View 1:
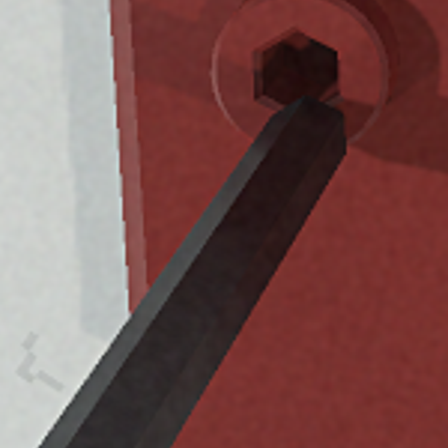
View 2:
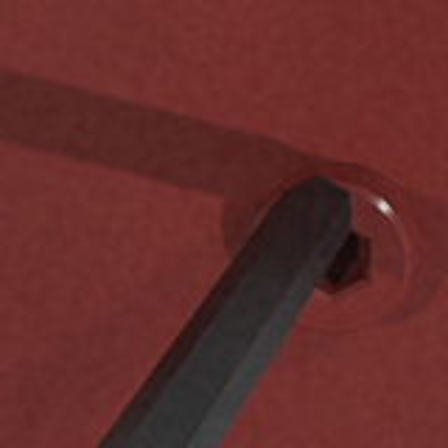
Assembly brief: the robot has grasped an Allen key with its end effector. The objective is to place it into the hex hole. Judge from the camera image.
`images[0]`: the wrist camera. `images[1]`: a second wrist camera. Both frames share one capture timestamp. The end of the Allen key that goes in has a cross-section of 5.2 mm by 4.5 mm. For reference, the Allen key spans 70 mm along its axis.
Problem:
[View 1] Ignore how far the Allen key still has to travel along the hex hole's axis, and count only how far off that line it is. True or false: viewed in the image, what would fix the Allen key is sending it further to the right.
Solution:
False
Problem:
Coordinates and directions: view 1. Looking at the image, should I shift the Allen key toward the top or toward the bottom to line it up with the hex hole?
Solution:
Shift it toward the top of the image.
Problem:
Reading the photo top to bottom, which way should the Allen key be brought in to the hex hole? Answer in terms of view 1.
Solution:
Toward the top
